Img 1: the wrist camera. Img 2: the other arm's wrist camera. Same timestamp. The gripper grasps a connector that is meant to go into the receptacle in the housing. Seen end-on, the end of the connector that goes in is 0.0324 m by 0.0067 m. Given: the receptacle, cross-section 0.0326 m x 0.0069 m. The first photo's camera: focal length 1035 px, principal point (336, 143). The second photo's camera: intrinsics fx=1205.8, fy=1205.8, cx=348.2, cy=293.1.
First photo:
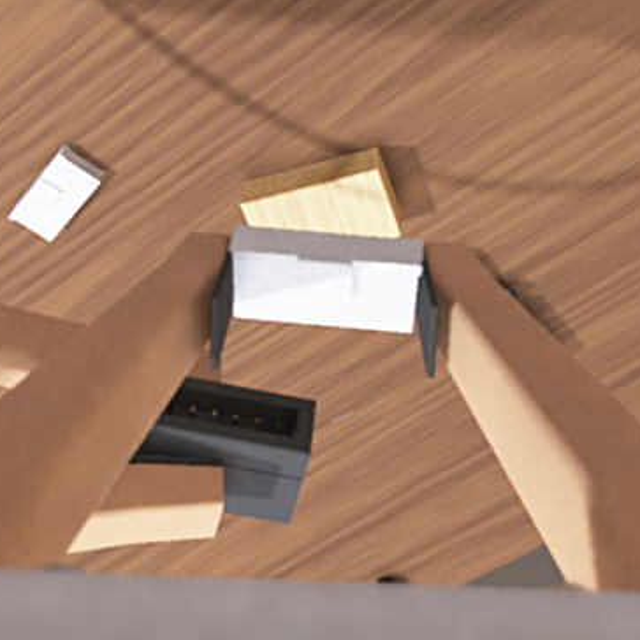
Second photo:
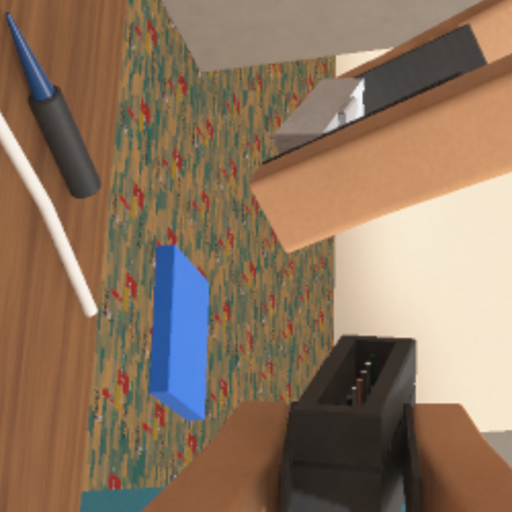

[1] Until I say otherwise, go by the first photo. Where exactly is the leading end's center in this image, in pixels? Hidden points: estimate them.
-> (324, 312)

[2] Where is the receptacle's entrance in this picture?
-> (215, 408)

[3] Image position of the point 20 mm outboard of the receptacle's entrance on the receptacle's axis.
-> (229, 340)

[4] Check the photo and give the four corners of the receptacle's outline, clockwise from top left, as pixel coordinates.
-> (135, 378), (300, 409), (296, 438), (127, 407)

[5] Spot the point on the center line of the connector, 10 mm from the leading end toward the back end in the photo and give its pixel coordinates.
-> (326, 272)

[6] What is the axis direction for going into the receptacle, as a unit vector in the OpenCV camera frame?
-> [-0.20, 0.77, 0.61]

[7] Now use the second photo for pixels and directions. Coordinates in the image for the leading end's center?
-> (328, 202)

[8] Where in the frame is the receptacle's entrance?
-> (359, 370)

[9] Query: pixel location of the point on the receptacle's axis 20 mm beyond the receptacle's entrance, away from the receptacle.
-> (360, 244)

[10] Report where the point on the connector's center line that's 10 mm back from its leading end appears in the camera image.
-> (324, 144)

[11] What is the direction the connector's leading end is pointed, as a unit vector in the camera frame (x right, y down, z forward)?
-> [0.06, 0.92, 0.40]

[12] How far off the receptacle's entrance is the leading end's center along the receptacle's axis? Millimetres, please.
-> 23 mm

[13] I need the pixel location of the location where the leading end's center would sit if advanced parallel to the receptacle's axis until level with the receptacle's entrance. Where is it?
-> (328, 338)

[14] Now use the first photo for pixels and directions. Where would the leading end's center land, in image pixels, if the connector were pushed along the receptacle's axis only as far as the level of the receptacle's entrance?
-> (302, 390)

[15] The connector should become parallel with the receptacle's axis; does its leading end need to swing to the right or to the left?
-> Left

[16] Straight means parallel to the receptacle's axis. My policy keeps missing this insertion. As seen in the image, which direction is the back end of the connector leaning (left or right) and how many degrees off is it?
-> Left, 9.7 degrees

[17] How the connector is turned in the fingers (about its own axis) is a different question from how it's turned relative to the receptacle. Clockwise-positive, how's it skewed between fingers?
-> +4.1°

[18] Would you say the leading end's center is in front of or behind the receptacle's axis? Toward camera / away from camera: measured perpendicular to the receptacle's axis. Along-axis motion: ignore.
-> Behind

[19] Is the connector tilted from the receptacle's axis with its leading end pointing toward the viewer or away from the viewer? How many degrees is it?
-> 1.3° toward

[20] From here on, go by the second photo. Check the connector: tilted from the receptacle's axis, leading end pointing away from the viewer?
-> Yes

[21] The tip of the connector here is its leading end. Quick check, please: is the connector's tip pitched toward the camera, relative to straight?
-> No
